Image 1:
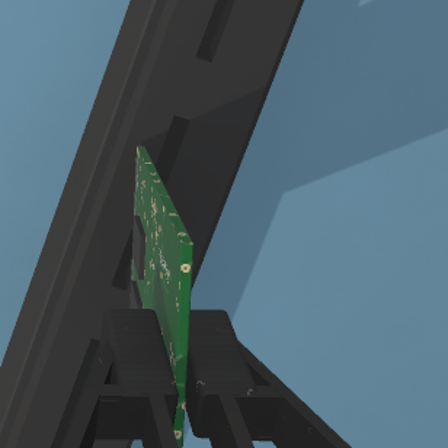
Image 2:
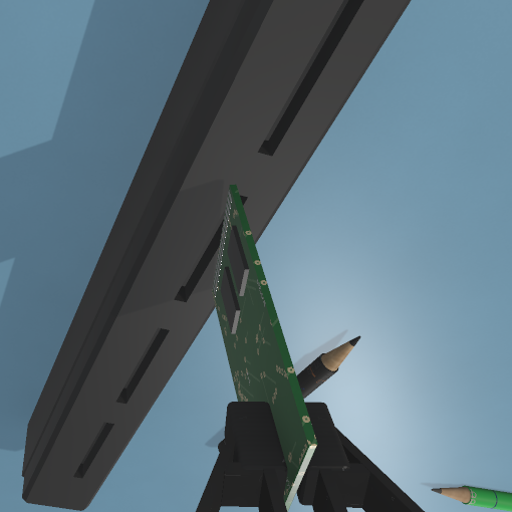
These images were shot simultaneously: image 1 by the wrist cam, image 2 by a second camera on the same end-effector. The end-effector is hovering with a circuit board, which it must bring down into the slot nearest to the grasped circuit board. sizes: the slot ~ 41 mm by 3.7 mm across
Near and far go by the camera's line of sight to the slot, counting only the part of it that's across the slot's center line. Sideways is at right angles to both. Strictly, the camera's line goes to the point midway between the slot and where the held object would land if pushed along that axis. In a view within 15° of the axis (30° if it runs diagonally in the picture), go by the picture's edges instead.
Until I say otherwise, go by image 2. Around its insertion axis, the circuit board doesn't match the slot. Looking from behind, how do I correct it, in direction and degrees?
Clockwise by 17.1°

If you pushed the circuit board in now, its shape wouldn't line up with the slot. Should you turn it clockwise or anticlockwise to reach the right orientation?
Turn it clockwise.

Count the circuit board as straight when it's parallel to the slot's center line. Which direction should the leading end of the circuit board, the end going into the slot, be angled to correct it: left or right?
right

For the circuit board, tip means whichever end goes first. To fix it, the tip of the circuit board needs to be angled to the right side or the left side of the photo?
It needs to be angled to the right side.

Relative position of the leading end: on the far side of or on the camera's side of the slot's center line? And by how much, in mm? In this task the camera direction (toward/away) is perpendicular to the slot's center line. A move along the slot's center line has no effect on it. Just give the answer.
camera's side, 5.2 mm

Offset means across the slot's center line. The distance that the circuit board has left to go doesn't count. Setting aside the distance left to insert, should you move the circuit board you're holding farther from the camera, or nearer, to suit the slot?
Farther

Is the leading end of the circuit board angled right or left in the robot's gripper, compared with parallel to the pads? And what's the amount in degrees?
left, 5.5 degrees

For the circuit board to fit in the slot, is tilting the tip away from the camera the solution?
Yes

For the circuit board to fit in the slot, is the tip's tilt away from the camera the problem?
No

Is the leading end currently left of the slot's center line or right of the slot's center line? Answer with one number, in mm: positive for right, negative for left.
4.1
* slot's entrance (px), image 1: (149, 204)
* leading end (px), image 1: (136, 232)
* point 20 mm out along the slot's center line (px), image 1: (170, 236)
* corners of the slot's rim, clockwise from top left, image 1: (174, 115), (190, 120), (126, 290), (110, 285)
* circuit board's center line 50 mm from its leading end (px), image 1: (167, 329)
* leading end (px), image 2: (223, 241)
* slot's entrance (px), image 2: (208, 252)
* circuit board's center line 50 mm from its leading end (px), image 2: (271, 420)
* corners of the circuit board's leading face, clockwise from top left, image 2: (229, 184), (236, 184), (217, 290), (211, 290)
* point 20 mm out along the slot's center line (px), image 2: (215, 311)
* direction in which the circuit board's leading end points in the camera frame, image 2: [-0.09, -0.70, 0.71]
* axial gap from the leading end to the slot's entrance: 2.0 mm
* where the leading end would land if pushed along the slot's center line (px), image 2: (222, 236)
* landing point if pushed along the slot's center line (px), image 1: (135, 229)
